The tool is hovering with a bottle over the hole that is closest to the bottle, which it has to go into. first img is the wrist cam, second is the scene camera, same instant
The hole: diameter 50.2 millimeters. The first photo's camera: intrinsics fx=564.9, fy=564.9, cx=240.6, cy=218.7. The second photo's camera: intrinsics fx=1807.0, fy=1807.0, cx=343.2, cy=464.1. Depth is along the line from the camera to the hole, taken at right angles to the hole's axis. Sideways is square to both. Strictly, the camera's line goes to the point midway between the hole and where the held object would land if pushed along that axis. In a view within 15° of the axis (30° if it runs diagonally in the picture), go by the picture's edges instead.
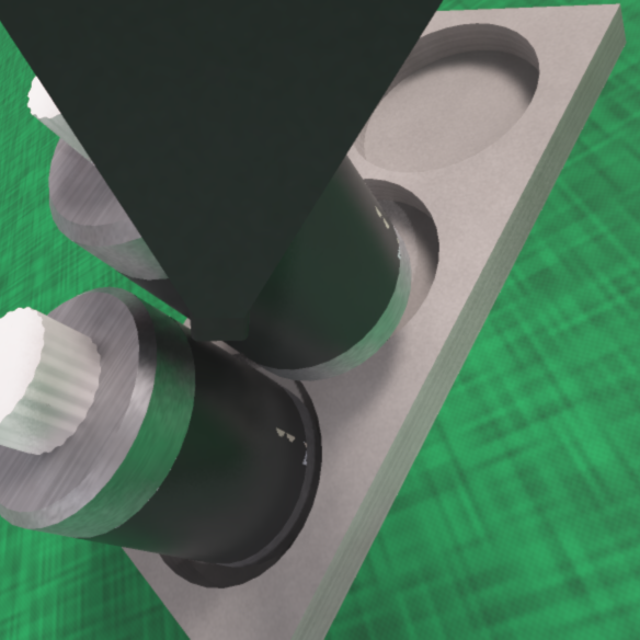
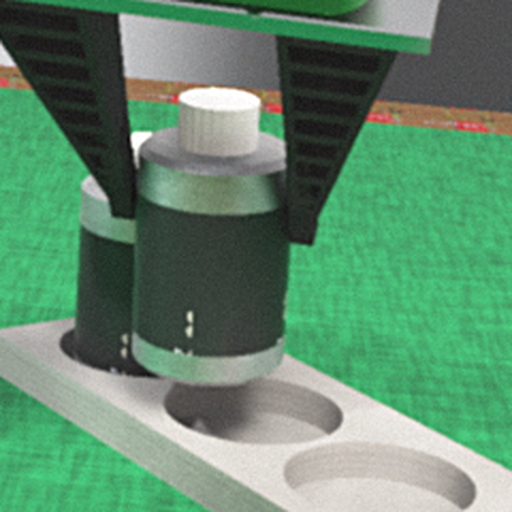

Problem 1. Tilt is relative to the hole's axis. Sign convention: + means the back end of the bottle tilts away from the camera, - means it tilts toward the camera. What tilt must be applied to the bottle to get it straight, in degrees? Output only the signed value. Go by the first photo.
+3
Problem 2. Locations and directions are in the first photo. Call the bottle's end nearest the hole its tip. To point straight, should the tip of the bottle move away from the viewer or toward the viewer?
toward
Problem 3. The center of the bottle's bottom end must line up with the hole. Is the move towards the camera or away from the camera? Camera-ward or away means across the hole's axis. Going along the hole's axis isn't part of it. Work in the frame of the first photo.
away
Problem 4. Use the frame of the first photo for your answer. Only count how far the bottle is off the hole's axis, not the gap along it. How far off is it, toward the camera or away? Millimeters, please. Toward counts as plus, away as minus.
+12.0 mm
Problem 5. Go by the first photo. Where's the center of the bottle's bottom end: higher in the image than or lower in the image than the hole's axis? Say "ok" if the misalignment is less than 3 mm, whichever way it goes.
lower
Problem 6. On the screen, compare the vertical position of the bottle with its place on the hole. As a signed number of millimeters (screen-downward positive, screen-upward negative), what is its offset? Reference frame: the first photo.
+7.4 mm
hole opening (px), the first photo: (337, 262)
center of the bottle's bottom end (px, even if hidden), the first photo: (320, 290)
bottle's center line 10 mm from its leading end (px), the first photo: (299, 269)
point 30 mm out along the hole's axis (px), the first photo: (275, 198)
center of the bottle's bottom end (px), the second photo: (207, 358)
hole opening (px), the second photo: (253, 409)
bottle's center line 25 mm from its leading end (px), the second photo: (211, 273)
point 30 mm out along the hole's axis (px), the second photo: (263, 306)
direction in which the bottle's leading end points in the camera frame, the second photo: [-0.07, 0.90, 0.44]
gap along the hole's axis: 12.5 mm
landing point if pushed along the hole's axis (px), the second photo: (204, 401)
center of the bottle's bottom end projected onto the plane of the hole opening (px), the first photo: (345, 313)
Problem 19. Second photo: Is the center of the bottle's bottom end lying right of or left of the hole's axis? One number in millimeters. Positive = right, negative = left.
-13.8
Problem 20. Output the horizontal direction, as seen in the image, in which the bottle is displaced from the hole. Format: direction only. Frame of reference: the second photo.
left
